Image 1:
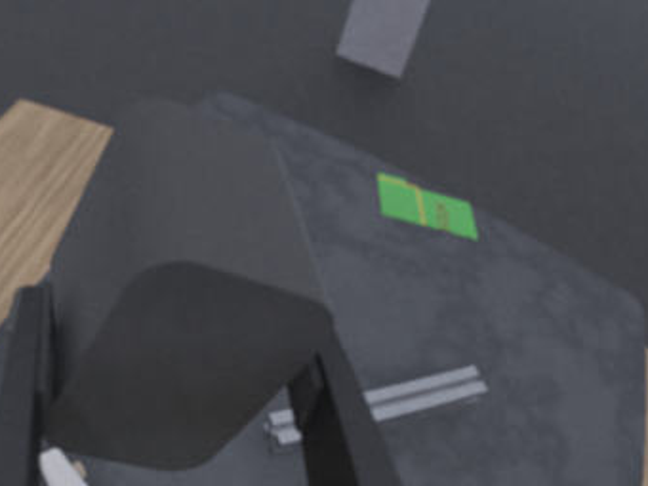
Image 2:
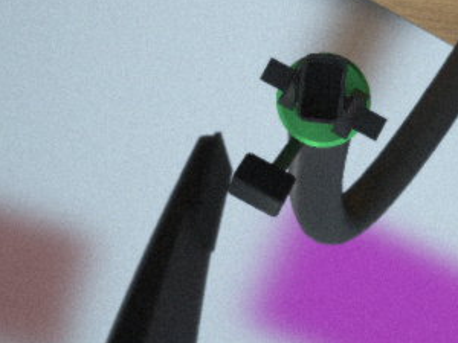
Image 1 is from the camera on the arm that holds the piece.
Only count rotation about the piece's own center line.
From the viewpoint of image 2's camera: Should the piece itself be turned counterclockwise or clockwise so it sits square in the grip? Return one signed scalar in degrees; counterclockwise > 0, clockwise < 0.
-21.6
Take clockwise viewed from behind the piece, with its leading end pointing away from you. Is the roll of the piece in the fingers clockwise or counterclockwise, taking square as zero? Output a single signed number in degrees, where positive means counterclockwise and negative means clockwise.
-21.6
